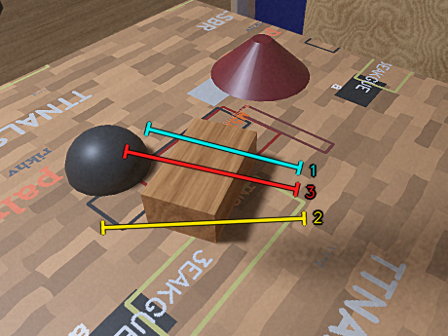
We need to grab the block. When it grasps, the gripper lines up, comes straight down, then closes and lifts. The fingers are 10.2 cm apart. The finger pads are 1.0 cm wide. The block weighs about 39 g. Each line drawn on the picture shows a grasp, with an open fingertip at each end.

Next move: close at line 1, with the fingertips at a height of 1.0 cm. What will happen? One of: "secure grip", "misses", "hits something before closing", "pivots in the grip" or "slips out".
secure grip
